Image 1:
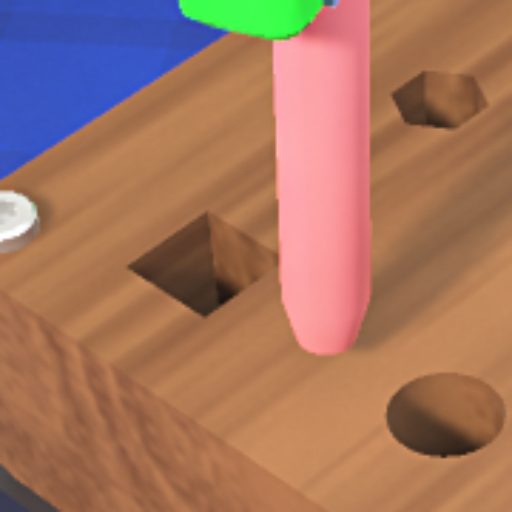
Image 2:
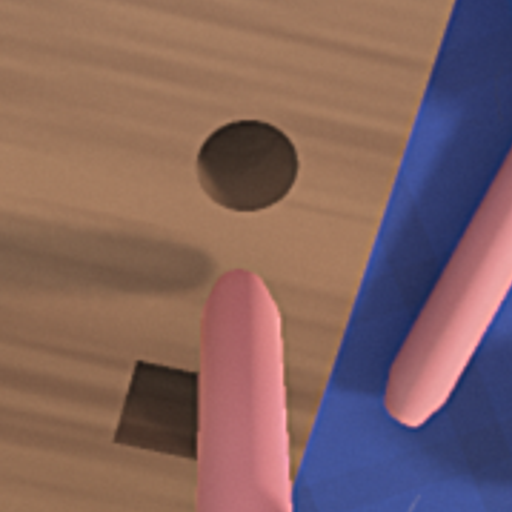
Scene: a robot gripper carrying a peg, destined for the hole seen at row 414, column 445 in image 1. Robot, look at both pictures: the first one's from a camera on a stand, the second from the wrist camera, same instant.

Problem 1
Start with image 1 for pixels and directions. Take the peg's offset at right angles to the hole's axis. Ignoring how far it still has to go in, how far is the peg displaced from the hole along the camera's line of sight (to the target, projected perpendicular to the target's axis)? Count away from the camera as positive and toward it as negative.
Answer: +6.8 mm
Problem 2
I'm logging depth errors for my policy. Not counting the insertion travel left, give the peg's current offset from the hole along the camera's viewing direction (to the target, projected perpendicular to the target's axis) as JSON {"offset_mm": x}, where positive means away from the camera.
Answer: {"offset_mm": 6.8}
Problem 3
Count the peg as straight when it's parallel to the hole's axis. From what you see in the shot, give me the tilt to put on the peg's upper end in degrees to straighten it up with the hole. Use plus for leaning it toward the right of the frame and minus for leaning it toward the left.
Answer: -2°
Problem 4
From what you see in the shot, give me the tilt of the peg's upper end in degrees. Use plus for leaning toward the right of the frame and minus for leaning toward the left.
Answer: 2°
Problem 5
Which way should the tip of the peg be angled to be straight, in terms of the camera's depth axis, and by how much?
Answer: Away from the camera, 4°
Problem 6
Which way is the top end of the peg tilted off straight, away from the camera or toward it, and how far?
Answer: Away from the camera, 4 degrees
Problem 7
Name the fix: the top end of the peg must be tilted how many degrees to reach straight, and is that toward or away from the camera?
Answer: 4 degrees toward the camera
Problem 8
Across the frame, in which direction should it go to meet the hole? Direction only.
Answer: right
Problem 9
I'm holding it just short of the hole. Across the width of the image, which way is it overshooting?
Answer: To the left.
